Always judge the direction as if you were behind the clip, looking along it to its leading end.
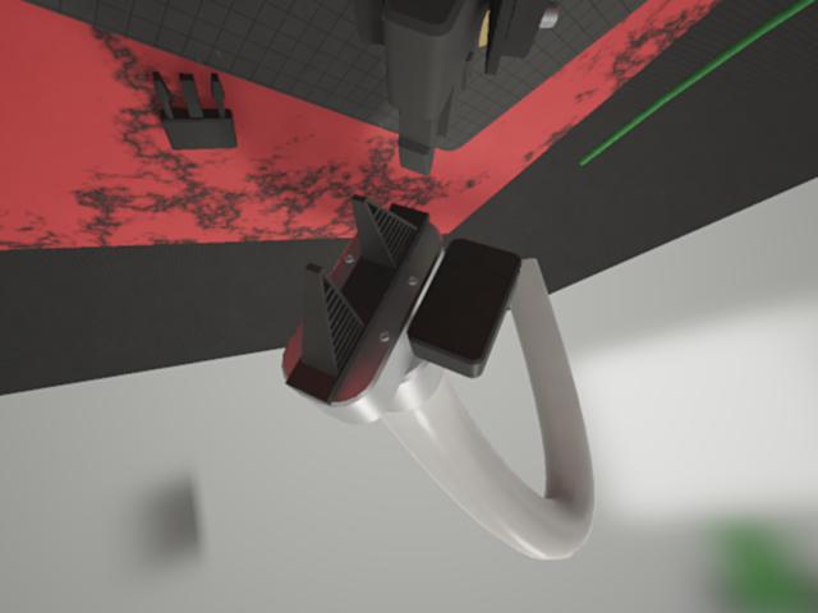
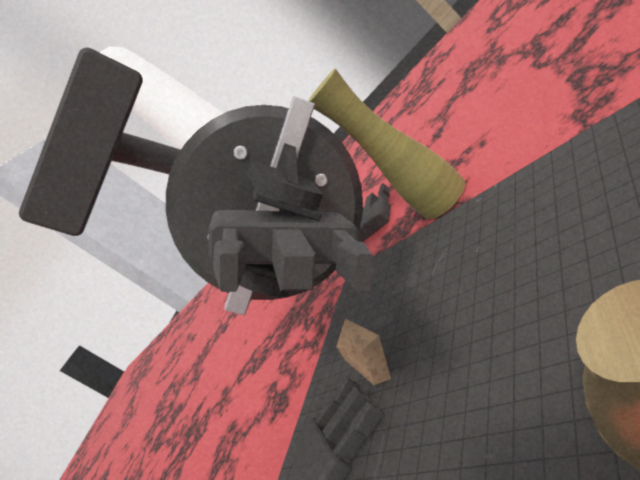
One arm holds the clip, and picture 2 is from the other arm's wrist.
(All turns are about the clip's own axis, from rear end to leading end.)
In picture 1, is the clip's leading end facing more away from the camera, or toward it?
Away
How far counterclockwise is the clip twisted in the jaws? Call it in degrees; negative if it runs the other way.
-17
